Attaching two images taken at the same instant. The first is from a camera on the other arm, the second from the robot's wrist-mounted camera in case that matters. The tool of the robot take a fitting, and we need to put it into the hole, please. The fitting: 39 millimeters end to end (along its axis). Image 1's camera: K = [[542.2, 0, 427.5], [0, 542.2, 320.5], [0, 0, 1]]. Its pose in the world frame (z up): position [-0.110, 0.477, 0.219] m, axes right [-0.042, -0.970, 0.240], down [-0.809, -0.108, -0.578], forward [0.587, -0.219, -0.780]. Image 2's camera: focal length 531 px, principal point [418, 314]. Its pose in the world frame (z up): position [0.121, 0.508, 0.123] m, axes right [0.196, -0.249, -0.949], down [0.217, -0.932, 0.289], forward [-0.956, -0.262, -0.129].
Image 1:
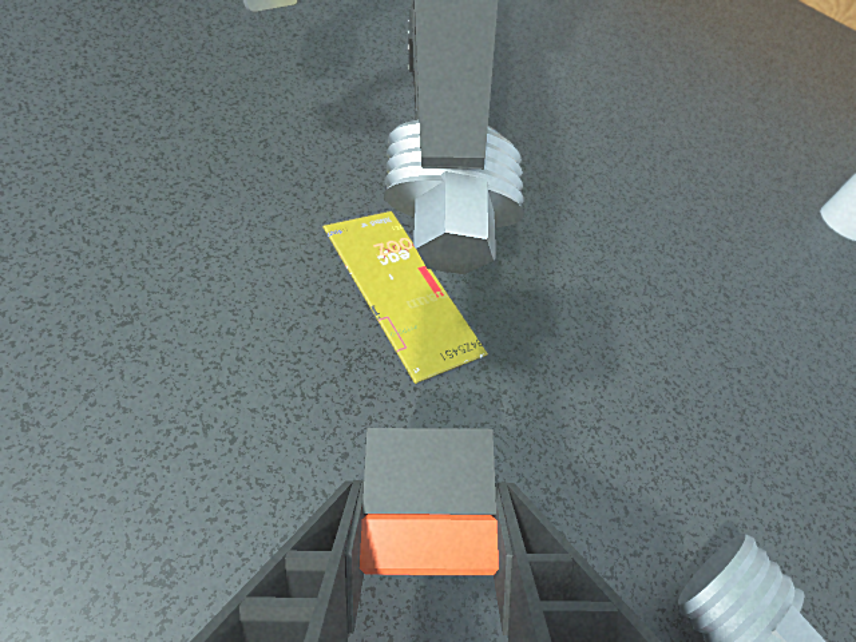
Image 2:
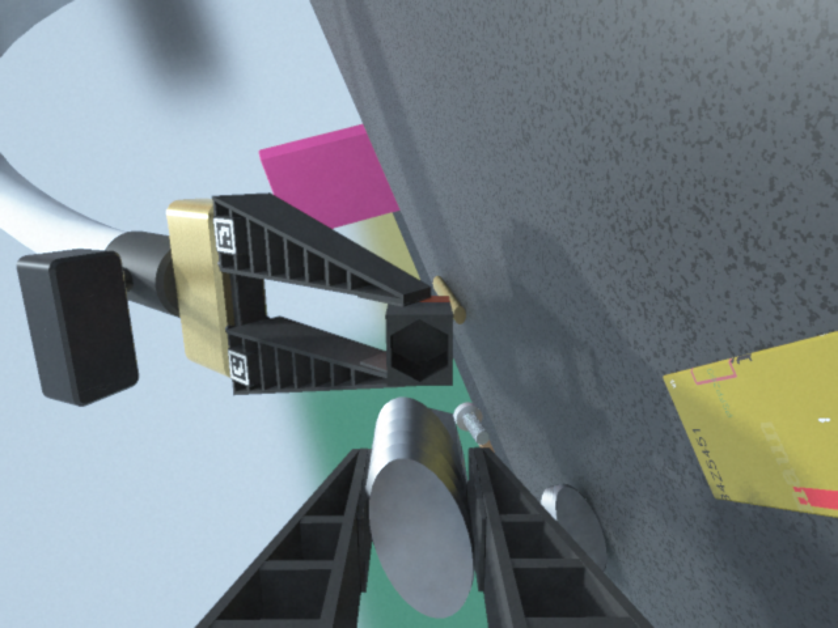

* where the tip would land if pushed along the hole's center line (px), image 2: [420, 369]

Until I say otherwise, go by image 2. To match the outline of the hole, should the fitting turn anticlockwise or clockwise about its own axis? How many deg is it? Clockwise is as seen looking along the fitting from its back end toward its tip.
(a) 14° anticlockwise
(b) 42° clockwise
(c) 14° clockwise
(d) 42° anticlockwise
c
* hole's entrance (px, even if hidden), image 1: [429, 440]
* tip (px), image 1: [455, 254]
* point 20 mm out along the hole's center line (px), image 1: [429, 360]

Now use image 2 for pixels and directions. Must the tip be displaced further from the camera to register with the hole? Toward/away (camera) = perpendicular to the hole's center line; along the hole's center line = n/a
no

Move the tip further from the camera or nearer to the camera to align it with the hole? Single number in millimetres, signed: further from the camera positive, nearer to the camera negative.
-6.9
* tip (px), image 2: [420, 439]
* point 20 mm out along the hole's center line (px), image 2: [419, 372]
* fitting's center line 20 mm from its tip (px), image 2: [421, 484]
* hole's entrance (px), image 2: [419, 351]
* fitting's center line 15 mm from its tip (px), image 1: [455, 210]
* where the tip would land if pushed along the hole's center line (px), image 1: [458, 440]

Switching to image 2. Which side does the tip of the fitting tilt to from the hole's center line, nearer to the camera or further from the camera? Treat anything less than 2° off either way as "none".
none

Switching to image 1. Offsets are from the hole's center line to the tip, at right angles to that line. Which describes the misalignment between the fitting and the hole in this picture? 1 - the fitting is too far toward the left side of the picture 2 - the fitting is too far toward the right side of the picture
2
